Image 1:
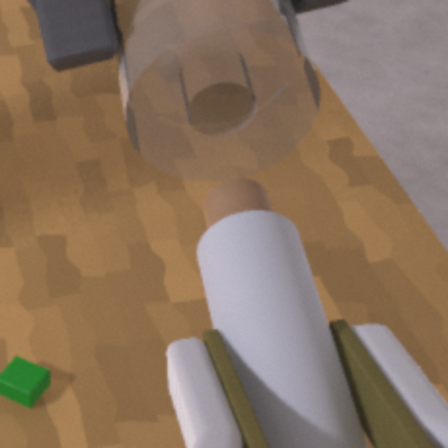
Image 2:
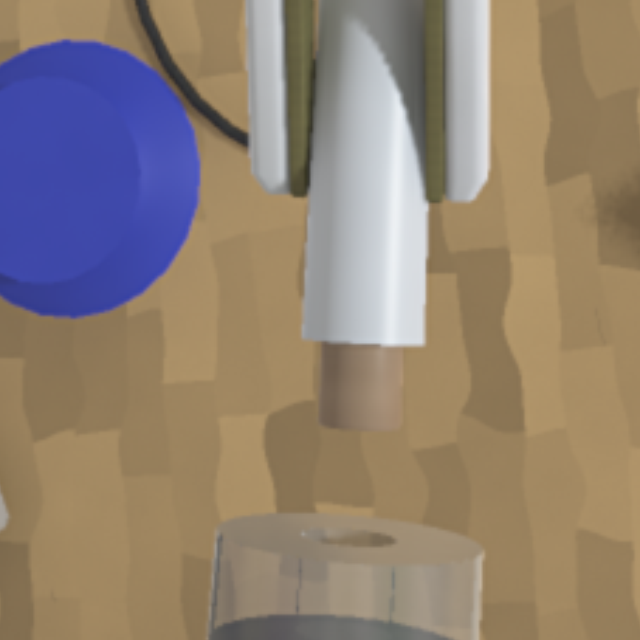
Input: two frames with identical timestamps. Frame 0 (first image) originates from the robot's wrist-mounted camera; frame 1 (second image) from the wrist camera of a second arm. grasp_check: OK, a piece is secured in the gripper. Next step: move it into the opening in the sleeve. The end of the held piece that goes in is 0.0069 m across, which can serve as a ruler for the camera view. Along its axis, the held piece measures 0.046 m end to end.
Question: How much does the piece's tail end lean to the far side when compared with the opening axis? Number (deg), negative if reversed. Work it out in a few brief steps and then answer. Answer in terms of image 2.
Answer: If it were straight, the piece would be seen about 84° from end-on
It's seen about 85° from end-on
Its tail end leans 85 - 84 = 1° to the far side, so its tip points to the near side
=> 1

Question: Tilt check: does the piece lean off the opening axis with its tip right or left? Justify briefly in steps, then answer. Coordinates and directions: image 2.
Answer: Tip at (359, 426)
30 mm back along its center line: (374, 65)
If it were straight, that would be at (383, 65)
The difference has a component of 9.4 px left
At about 11.37 px/mm, that's 9.4 / 11.37 = 0.8 mm
Its tail end leans asin(0.8 / 30) = 2° that way, so its tip points right
=> Right

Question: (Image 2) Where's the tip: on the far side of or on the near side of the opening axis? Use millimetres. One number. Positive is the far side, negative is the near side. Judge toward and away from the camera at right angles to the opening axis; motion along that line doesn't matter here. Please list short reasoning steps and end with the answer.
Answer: Image 2: tip at (359, 426), opening at (349, 537)
Image 1: tip at (235, 201), opening at (221, 109)
Let g be the gap along the axis, d the offset away from image 2's camera, and s the offset to the right in image 2
s ≈ 0.2 mm
In image 2 it looks 8.4 mm out along the axis: 0.99 g + 0.16 d = 8.4
In image 1 it looks 9.7 mm out along the axis: 0.64 g + 0.76 d - 0.08 s = 9.7
Solving: g = 7.4 mm, d = 6.5 mm
=> 6.5

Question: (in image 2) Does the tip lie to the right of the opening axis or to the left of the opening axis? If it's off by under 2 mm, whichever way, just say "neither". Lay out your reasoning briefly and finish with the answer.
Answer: Tip at (359, 426), opening at (349, 537)
Gap along the axis ≈ 7.4 mm
Pushed straight in, it lands at (352, 523)
Its miss has a component of 2.4 px right
Scale that way ≈ 12.63 px/mm
Offset = 2.4 / 12.63 = 0.2 mm
=> neither
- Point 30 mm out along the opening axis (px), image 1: (274, 325)
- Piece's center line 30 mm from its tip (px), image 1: (300, 439)
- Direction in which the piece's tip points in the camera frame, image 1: [-0.03, -0.69, 0.72]
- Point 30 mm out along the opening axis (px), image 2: (375, 144)
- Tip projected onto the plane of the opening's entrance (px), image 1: (224, 155)
